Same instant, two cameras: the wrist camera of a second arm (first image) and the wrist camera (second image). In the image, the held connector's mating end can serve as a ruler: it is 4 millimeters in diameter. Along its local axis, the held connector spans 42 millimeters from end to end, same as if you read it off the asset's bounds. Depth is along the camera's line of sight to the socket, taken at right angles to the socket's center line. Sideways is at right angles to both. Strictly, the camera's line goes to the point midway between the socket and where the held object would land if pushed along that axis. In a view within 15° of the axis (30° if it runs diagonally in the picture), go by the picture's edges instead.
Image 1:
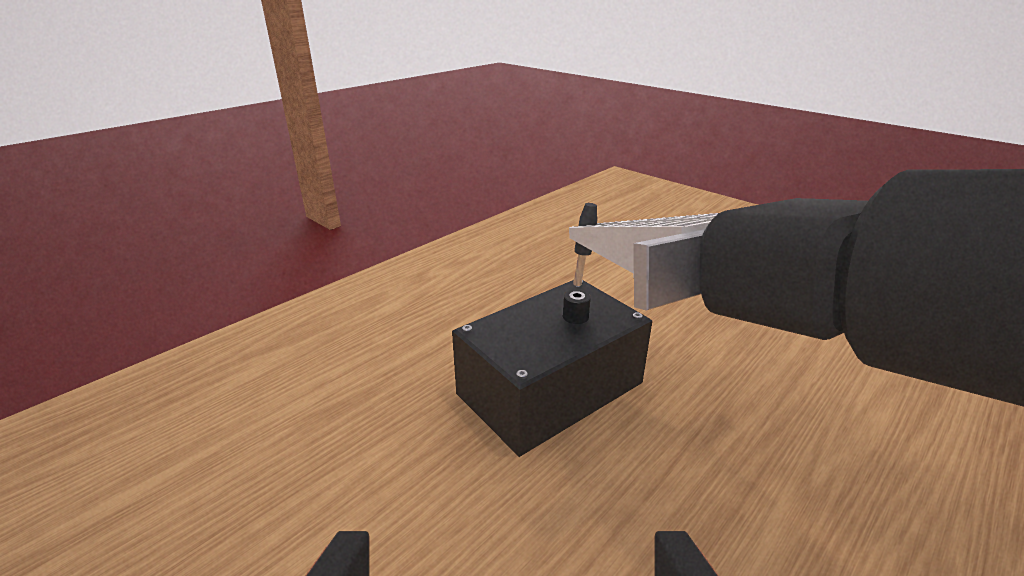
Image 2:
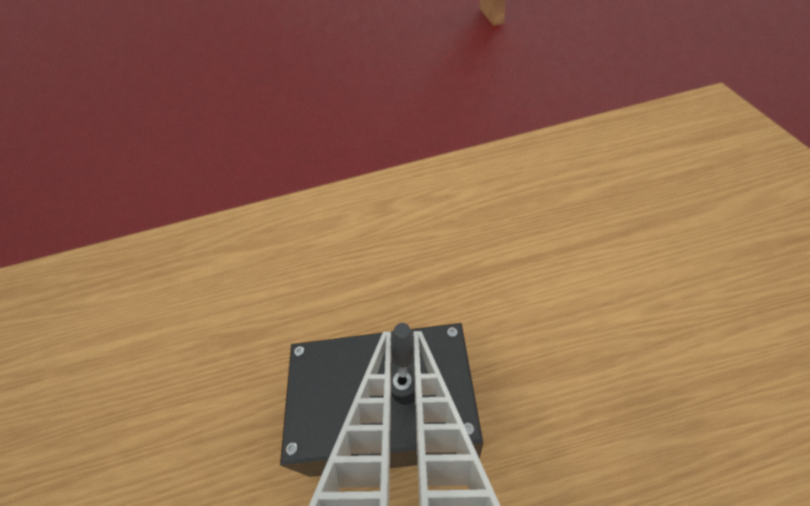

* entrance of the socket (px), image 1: [577, 295]
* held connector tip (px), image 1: [577, 285]
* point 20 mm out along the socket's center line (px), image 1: [579, 259]
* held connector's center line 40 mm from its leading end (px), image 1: [590, 208]
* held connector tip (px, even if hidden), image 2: [402, 372]
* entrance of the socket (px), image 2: [402, 380]
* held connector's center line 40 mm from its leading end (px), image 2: [402, 332]
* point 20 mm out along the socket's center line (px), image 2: [395, 363]
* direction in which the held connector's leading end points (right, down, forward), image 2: [0.00, 0.58, 0.82]
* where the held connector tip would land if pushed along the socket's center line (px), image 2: [404, 376]
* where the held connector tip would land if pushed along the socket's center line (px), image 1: [576, 293]
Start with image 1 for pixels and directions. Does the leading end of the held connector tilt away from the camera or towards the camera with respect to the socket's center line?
towards
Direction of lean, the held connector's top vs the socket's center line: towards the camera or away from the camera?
away
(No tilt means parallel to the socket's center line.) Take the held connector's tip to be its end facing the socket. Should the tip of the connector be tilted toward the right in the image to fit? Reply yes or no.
yes
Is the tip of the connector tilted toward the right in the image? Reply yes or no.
no
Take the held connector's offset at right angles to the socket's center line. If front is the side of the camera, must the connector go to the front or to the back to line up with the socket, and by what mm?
To the front, 1.7 mm.
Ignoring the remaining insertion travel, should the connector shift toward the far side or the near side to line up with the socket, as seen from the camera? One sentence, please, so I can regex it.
It should shift toward the near side.
